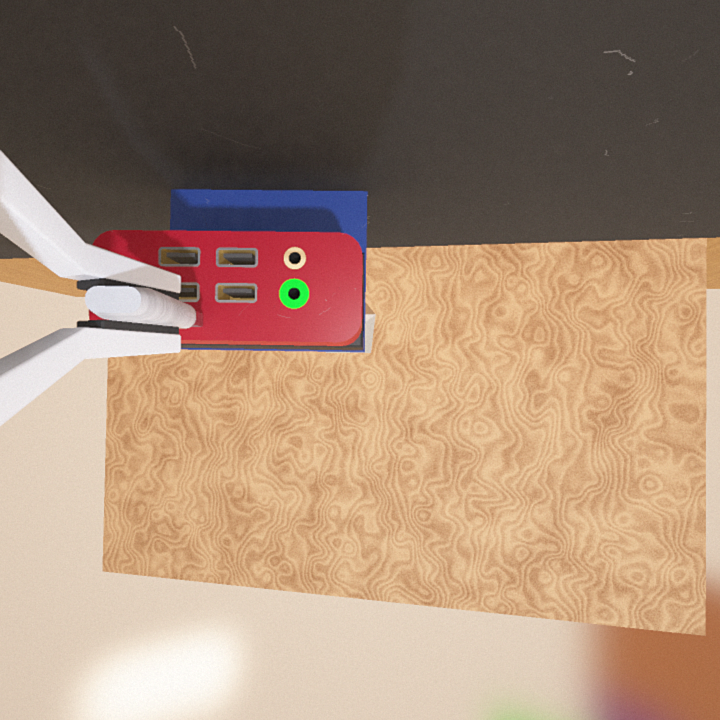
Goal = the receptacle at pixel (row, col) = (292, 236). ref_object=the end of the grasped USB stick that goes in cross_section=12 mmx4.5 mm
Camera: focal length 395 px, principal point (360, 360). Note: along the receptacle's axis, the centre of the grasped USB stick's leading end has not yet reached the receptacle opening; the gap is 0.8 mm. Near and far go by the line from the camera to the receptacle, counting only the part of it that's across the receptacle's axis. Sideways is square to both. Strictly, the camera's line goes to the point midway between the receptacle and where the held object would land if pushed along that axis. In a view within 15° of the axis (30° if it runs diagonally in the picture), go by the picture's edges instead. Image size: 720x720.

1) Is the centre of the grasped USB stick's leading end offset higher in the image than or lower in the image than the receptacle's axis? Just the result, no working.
lower
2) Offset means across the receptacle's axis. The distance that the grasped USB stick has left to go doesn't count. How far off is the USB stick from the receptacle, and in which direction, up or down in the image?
14.6 mm down
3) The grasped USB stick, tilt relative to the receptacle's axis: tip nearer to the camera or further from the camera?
further
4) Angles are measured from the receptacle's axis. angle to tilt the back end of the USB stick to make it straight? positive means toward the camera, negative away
-6.5°
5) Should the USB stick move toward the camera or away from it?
toward
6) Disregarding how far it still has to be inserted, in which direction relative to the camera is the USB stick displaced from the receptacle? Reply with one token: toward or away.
away
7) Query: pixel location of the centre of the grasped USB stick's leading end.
(184, 320)
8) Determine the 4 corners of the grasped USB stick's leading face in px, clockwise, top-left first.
(165, 313), (203, 313), (203, 327), (165, 326)
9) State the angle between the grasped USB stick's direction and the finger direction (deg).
27.1°
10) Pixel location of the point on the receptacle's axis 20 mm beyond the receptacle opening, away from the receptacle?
(213, 279)
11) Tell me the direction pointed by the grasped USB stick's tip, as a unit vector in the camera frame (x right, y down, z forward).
[-0.10, 0.00, 0.99]
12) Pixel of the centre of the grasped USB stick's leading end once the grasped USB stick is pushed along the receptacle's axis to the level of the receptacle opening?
(185, 320)
